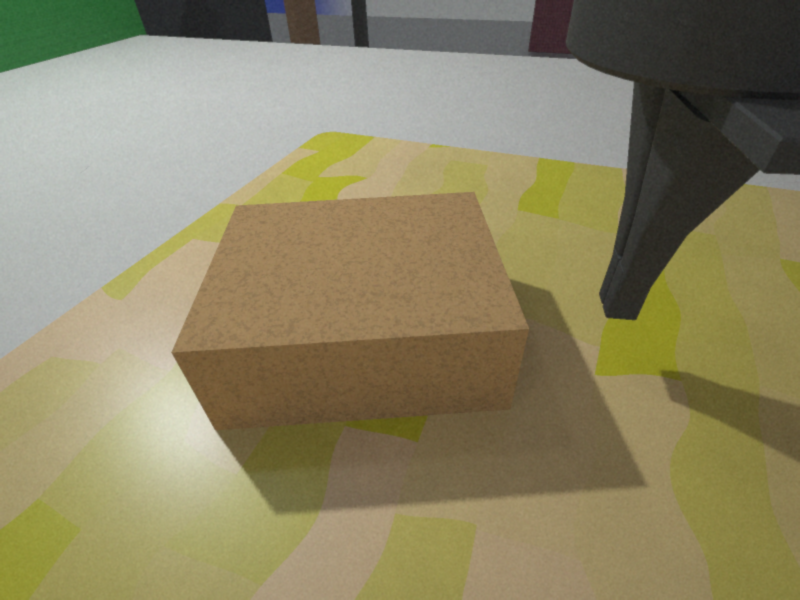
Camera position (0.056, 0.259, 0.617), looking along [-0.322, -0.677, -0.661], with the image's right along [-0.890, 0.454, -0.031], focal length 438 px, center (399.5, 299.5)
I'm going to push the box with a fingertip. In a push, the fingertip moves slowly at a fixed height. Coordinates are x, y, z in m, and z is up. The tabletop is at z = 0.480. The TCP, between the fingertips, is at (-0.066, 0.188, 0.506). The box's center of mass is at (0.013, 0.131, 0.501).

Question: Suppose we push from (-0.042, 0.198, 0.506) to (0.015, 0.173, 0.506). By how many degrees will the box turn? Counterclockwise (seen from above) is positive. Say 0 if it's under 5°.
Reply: -23
